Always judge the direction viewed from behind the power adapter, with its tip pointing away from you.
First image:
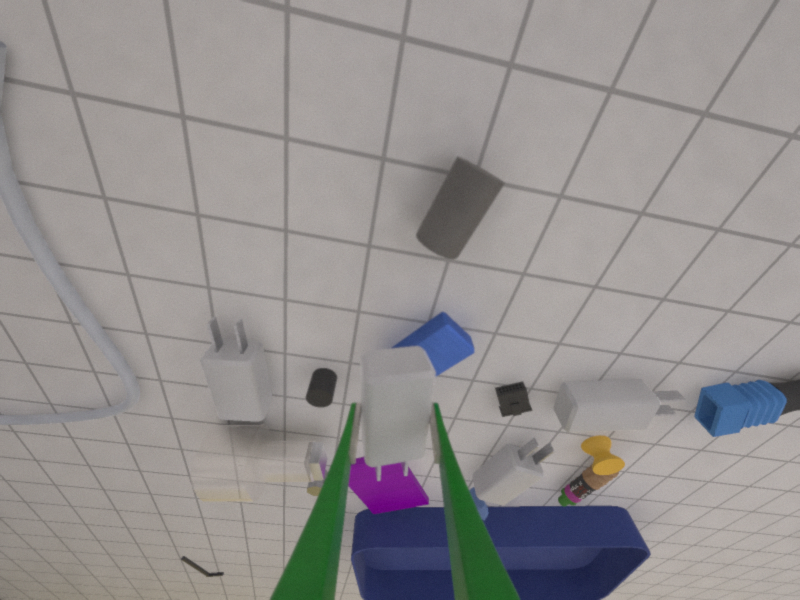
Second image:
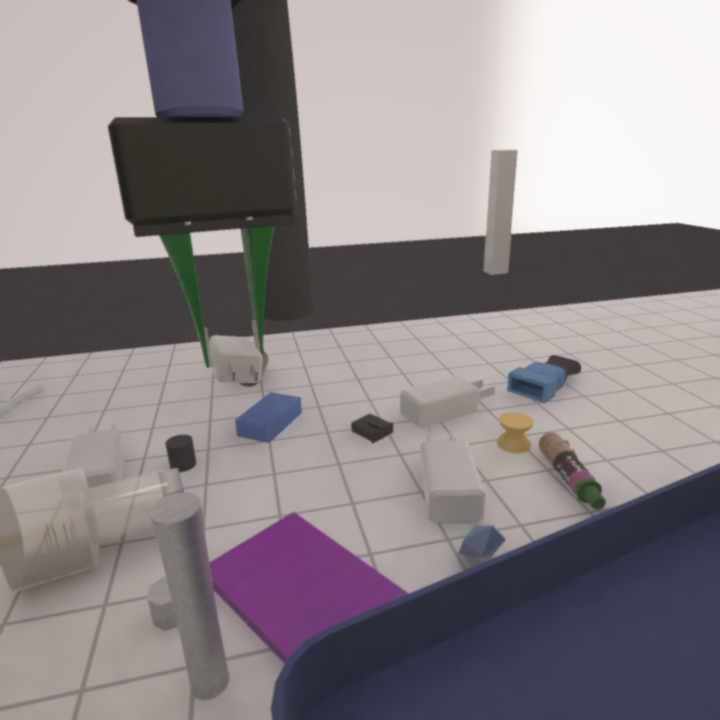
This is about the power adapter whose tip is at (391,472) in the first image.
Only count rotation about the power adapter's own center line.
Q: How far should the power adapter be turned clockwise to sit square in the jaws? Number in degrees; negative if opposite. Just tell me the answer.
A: 12.3

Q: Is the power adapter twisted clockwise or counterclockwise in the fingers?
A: counterclockwise
